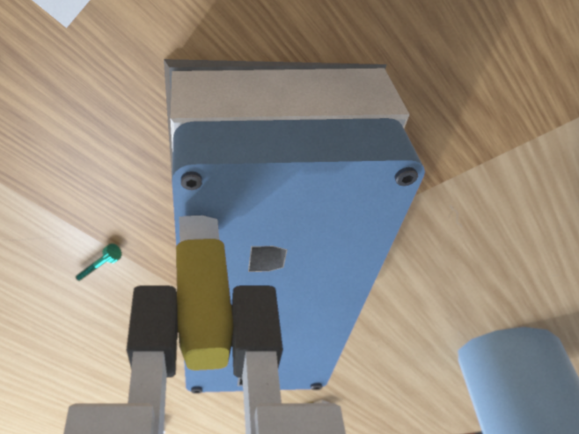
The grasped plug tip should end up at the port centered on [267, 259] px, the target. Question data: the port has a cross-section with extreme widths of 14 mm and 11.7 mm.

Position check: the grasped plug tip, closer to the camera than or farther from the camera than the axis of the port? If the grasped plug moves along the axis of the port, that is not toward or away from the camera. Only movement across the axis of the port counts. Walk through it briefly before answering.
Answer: Tip at (198, 229), port at (267, 259)
Gap along the axis ≈ 2.4 mm
Pushed straight in, it lands at (198, 223)
Its miss has a component of 40.9 px closer to the camera
Scale that way ≈ 1.91 px/mm
Offset = 40.9 / 1.91 = 21.4 mm
Answer: Closer
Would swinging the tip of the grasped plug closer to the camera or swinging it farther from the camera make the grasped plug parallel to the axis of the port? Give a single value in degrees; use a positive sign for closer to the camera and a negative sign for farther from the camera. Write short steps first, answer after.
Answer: Tip at (198, 229)
30 mm back along its center line: (204, 317)
If it were straight, that would be at (200, 317)
The difference has a component of 0.3 px farther from the camera
At about 1.95 px/mm, that's 0.3 / 1.95 = 0.2 mm
Its back end leans asin(0.2 / 30) = 0° that way
Answer: 0
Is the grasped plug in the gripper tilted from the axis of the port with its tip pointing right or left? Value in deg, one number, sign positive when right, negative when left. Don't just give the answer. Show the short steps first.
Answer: Tip at (198, 229)
30 mm back along its center line: (204, 317)
If it were straight, that would be at (200, 317)
The difference has a component of 3.6 px right
At about 3.78 px/mm, that's 3.6 / 3.78 = 1.0 mm
Its back end leans asin(1.0 / 30) = 2° that way, so its tip points left
Answer: -2
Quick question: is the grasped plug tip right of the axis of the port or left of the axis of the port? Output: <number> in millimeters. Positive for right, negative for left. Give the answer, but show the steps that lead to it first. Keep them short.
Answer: Tip at (198, 229), port at (267, 259)
Gap along the axis ≈ 2.4 mm
Pushed straight in, it lands at (198, 223)
Its miss has a component of 65.4 px left
Scale that way ≈ 3.07 px/mm
Offset = 65.4 / 3.07 = 21.3 mm
Answer: -21.3
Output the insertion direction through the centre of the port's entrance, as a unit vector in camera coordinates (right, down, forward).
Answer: [-0.03, -0.72, 0.69]
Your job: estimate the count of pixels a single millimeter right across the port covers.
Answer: 2.9
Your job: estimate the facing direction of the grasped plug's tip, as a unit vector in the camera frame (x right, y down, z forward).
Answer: [-0.06, -0.72, 0.69]
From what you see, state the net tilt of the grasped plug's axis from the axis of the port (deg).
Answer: 2°
